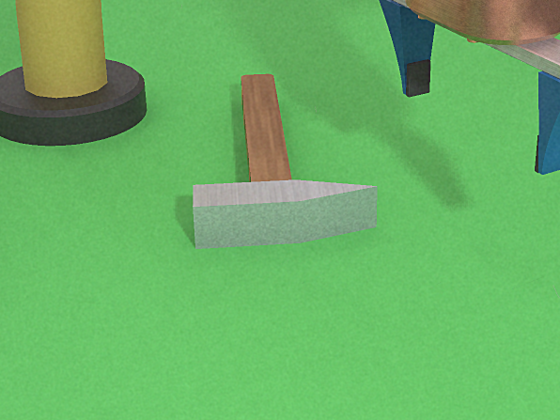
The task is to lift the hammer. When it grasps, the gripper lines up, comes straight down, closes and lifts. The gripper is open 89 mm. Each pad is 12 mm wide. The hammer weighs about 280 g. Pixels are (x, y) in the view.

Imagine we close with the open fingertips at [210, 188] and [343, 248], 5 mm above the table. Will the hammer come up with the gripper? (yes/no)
yes
